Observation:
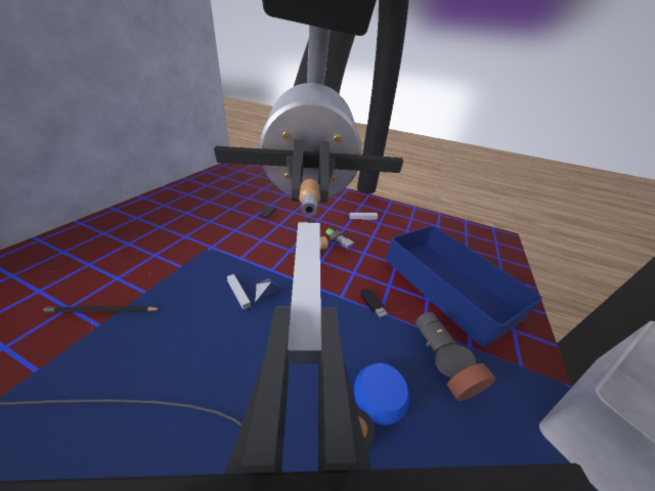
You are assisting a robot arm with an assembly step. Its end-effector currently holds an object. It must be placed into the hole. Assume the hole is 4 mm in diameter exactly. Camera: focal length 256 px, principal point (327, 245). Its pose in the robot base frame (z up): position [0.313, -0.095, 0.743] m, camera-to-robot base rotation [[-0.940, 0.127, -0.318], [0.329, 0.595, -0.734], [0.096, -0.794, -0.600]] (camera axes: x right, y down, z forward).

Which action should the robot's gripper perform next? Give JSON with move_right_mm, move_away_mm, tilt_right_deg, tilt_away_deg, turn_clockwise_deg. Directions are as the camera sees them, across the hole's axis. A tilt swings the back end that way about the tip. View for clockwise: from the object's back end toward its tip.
{"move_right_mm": 0.0, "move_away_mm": 0.0, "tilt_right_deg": 0, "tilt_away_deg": 0, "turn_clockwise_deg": 0}
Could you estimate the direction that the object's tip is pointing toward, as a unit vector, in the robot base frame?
[-0.29, -0.95, 0.10]
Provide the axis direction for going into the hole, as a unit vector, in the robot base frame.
[-0.29, -0.95, 0.10]
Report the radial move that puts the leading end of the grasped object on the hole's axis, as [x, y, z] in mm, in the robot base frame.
[0.0, 0.0, 0.0]
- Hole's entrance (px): (309, 209)
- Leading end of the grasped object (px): (309, 220)
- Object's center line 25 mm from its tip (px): (307, 256)
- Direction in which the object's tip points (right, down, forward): [-0.03, -0.68, 0.73]
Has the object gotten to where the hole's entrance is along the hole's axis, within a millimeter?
No
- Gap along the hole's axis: 10 mm
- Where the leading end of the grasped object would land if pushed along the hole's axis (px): (309, 209)
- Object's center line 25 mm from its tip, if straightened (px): (307, 256)
